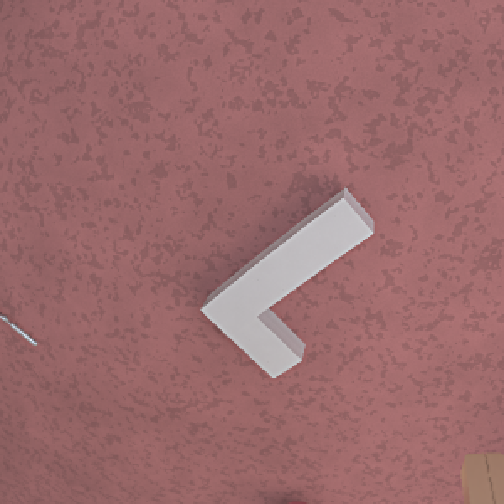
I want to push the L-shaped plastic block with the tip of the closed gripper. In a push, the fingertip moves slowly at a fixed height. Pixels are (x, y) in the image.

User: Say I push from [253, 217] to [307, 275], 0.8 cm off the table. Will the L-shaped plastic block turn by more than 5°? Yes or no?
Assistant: Yes
